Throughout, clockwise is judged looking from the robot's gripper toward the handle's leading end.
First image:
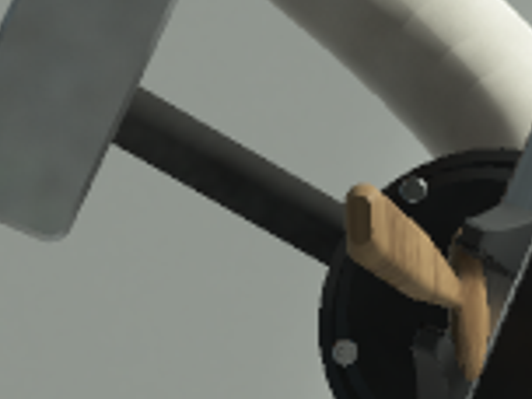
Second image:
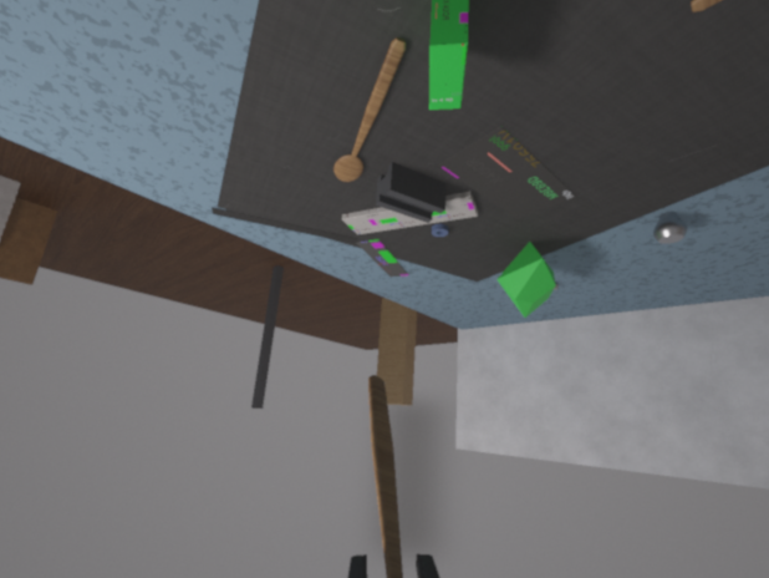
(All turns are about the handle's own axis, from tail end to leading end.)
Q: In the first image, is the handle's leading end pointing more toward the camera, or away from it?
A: toward
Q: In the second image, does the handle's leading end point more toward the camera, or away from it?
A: away
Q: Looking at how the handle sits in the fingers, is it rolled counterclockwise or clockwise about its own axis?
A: clockwise
